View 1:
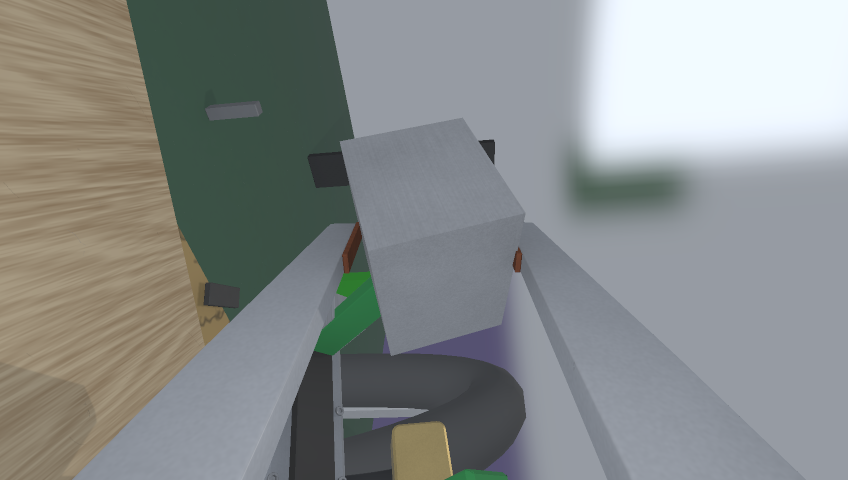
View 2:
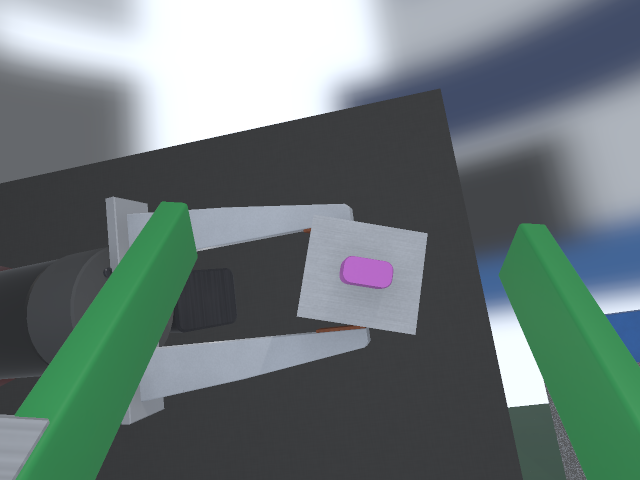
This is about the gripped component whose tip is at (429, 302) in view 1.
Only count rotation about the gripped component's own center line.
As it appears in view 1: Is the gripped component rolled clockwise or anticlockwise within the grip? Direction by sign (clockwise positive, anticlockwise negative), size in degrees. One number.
-16
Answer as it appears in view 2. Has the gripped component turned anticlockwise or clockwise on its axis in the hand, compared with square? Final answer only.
clockwise
